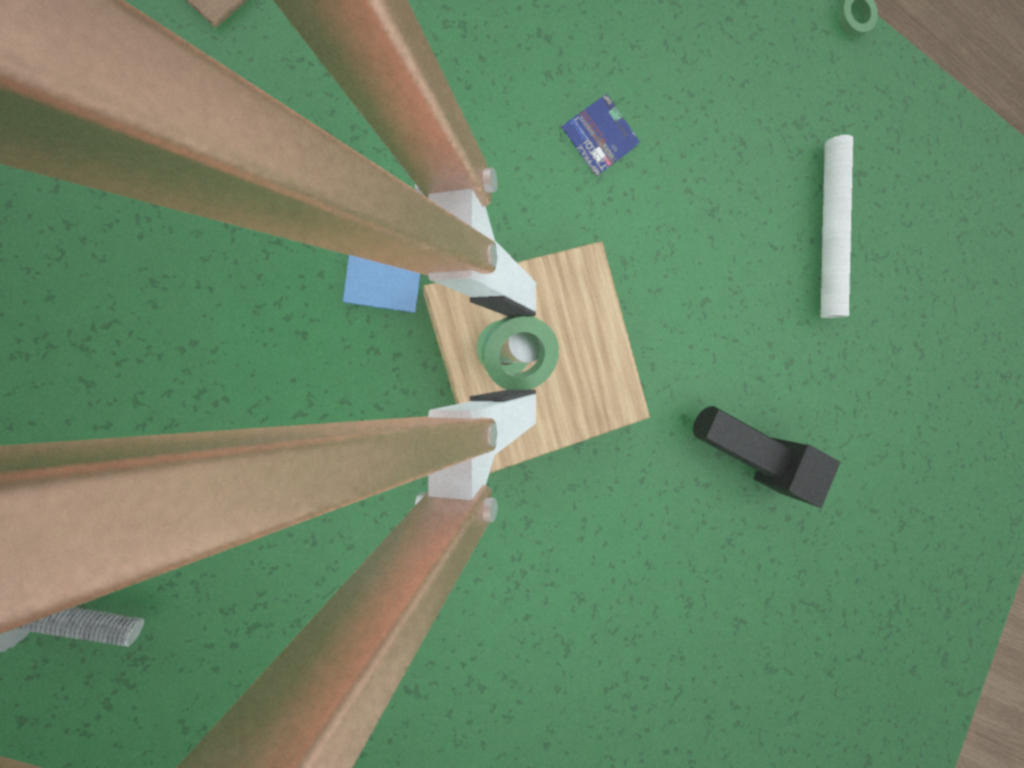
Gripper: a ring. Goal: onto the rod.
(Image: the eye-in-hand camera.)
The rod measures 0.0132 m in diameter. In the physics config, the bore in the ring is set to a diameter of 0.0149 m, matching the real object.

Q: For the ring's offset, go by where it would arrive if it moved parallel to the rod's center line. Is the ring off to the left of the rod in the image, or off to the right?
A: It's off to the left.
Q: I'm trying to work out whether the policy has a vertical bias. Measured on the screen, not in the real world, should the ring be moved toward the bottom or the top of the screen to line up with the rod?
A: Top
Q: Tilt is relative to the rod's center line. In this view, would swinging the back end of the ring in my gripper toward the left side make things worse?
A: No
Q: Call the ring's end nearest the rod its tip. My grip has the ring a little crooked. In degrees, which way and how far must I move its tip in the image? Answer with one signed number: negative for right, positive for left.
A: -5°
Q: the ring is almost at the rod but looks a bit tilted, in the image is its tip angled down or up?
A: its tip is angled up.
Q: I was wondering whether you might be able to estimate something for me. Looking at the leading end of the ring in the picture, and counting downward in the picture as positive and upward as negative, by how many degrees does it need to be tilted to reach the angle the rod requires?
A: +18°
